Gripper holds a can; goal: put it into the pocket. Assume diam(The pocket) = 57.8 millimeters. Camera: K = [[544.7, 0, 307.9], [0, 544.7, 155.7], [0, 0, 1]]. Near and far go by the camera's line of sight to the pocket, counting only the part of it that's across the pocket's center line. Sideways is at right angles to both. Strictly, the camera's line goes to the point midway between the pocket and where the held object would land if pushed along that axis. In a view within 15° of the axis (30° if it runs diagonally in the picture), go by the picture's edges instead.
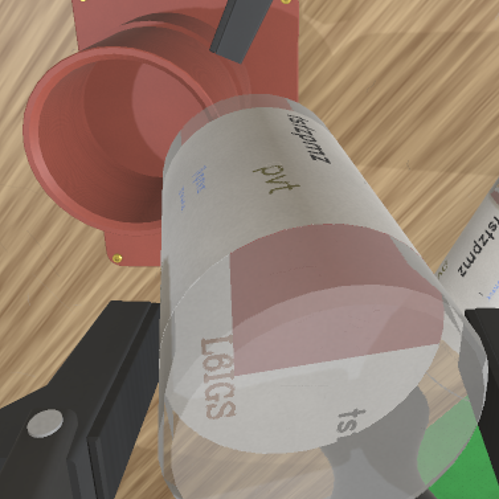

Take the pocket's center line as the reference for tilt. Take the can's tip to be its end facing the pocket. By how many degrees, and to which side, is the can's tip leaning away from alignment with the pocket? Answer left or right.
12 degrees, left
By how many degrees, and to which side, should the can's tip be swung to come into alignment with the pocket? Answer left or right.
12 degrees, right
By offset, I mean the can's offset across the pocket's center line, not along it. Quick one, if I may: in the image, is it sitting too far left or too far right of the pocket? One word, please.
right
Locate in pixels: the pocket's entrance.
[125, 148]
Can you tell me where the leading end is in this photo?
[253, 176]
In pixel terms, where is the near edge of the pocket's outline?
[160, 72]
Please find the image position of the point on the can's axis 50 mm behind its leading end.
[282, 266]
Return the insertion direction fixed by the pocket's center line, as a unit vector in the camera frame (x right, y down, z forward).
[-0.01, -0.36, 0.93]
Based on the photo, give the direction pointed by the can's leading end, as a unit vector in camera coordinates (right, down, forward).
[-0.23, -0.40, 0.89]
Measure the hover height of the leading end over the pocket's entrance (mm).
7.0 mm
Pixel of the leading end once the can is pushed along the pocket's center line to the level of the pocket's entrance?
[255, 168]
